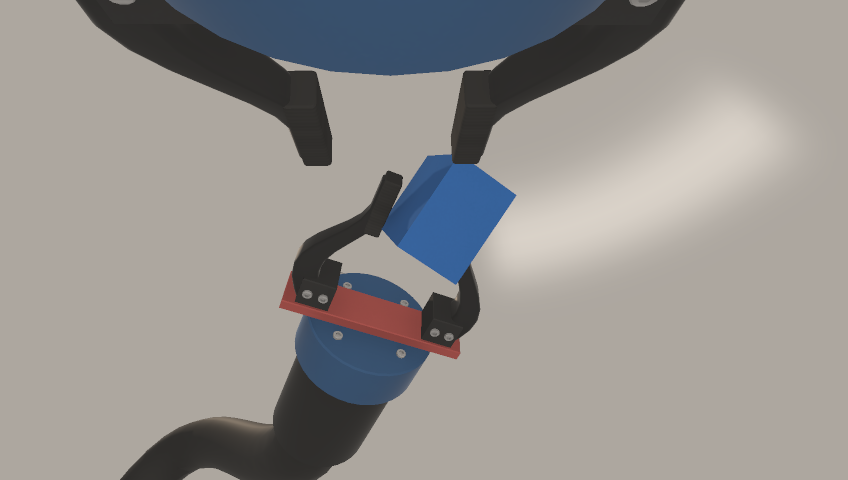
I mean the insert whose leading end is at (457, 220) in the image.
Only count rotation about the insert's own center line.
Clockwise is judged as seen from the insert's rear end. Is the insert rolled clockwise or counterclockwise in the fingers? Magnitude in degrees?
15° counterclockwise

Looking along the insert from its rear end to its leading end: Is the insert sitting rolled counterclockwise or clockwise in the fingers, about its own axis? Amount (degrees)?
15° counterclockwise
